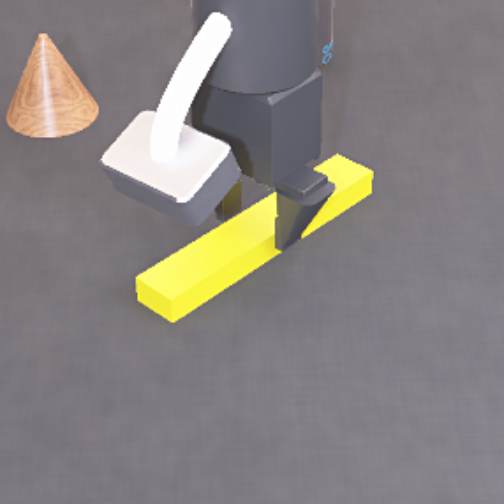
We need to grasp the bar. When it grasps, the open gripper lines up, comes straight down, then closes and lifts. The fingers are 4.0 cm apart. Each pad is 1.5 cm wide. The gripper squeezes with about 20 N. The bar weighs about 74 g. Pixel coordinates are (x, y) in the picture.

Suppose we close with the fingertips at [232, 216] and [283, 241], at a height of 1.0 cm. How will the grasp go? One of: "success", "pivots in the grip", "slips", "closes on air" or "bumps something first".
success
